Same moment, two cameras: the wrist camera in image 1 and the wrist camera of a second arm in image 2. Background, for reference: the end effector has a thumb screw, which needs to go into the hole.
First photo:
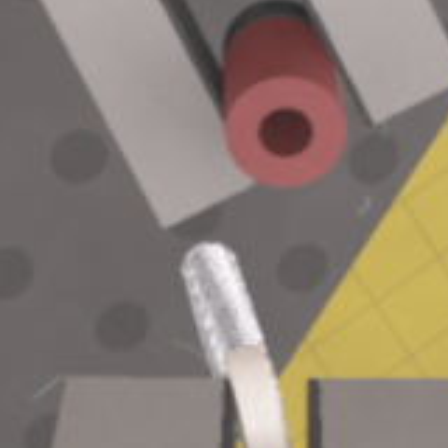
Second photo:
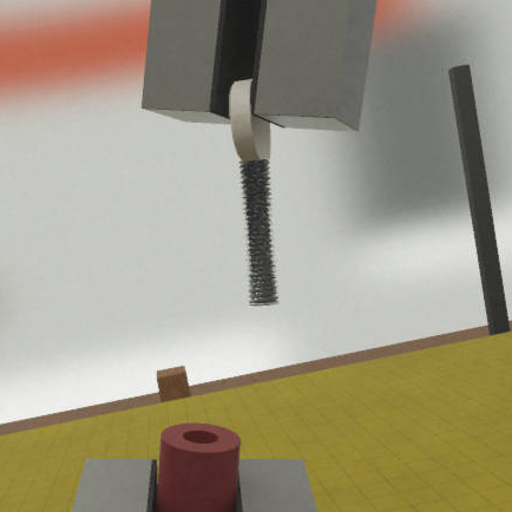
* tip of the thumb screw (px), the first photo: (208, 264)
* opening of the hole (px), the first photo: (285, 132)
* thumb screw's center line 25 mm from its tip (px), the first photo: (259, 429)
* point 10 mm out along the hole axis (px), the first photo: (290, 177)
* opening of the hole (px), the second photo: (200, 436)
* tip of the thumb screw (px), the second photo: (264, 304)
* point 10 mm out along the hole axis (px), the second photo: (205, 377)
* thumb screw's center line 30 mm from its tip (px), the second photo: (250, 110)
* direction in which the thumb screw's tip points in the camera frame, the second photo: [0.08, 1.00, 0.06]
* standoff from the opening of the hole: 22.9 mm
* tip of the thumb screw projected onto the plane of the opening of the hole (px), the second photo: (252, 444)
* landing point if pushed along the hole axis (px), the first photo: (208, 151)
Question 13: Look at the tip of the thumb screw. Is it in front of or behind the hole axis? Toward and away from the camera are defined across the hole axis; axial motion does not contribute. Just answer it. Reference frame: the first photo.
behind
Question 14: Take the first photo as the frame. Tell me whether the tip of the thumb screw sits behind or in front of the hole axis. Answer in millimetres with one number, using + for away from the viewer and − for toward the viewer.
1.7
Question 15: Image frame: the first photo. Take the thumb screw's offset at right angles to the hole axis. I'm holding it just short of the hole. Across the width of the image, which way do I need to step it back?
To the right.
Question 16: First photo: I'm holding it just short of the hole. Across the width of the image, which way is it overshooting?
To the left.
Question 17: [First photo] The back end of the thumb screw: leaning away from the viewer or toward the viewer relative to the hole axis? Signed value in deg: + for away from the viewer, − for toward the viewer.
0.0
